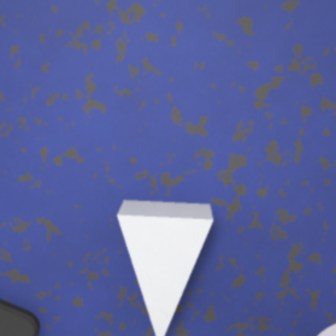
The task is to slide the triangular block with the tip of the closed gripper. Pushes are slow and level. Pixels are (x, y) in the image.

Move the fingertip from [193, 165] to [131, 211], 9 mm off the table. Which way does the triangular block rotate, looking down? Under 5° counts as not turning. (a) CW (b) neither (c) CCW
c
